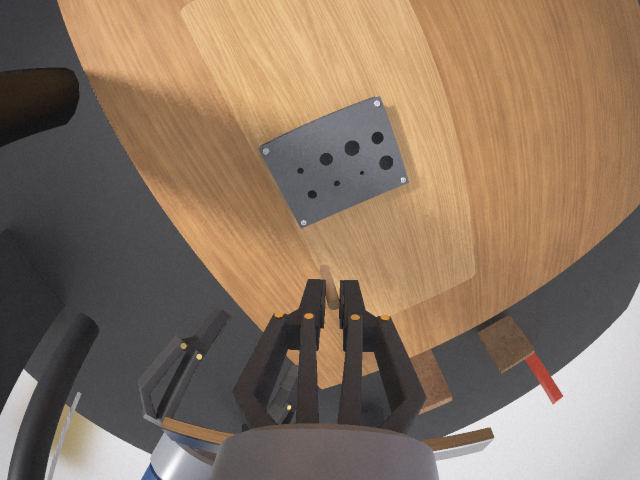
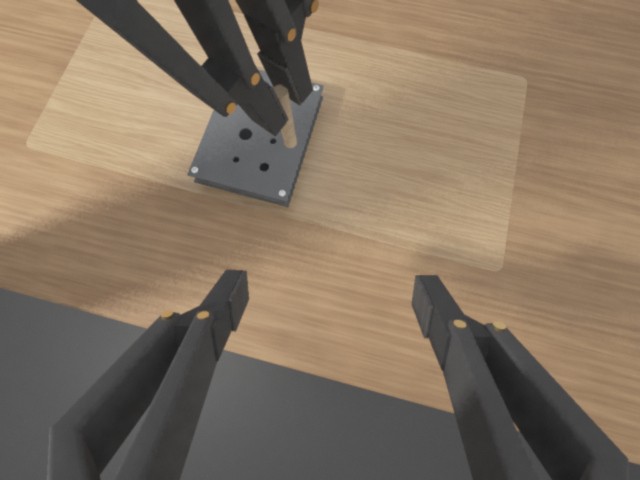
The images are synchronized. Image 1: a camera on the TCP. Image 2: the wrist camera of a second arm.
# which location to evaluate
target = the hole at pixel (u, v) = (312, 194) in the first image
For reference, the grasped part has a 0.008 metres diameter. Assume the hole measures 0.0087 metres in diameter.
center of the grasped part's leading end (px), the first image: (324, 269)
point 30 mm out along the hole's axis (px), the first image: (314, 206)
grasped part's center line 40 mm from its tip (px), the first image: (333, 301)
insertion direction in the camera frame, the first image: [-0.10, -0.51, 0.85]
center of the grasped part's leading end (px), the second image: (290, 142)
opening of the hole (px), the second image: (264, 166)
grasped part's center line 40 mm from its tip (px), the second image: (281, 97)
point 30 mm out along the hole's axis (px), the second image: (258, 149)
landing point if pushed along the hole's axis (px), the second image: (297, 186)
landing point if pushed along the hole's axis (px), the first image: (316, 226)
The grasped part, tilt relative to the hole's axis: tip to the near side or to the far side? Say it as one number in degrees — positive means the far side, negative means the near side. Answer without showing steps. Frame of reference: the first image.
4
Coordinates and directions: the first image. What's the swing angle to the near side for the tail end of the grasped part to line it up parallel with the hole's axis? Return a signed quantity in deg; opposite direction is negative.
-4
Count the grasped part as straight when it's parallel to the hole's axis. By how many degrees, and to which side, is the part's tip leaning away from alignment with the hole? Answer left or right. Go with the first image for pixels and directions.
2 degrees, left
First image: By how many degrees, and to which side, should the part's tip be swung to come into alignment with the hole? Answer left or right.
2 degrees, right
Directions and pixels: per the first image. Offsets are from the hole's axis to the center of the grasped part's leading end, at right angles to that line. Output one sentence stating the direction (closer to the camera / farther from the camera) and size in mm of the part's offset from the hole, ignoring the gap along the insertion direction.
The part is 34 mm farther from the camera.
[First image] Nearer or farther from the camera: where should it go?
nearer
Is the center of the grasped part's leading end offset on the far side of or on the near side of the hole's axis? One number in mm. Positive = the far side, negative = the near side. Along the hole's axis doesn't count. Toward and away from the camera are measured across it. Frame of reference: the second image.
-25
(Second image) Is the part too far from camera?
No
